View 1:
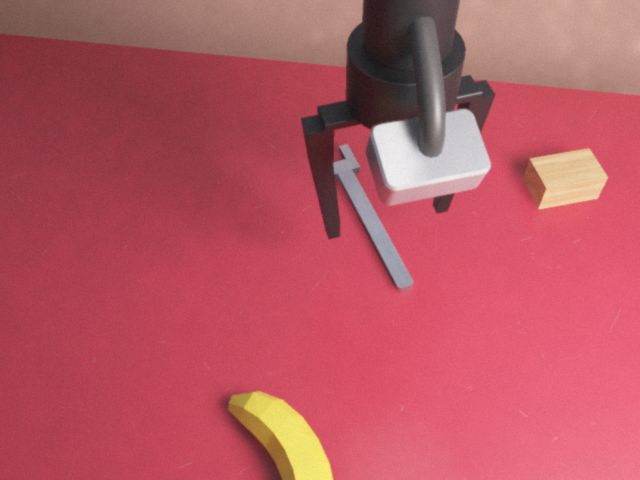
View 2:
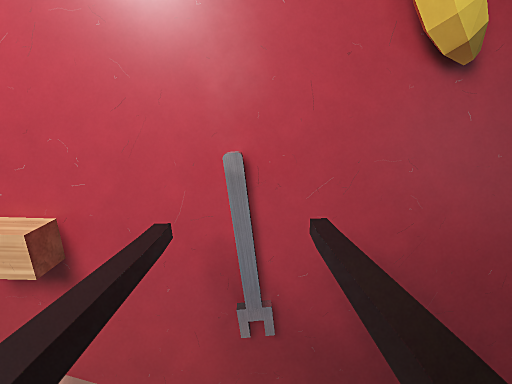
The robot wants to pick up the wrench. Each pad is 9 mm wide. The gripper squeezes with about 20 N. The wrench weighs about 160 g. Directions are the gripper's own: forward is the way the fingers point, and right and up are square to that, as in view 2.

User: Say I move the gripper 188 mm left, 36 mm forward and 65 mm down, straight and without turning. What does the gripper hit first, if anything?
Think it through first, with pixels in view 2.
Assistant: Path of the gripper's tip: (240, 228) to (11, 290)
Height above the table: 50 mm to 13 mm
After 124 mm, a finger hits the wooden block at (12, 267).
Answer: The wooden block

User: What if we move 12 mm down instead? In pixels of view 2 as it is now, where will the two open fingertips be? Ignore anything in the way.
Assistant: (174, 249) and (309, 244)

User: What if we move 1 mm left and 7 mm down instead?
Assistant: (171, 241) and (307, 236)
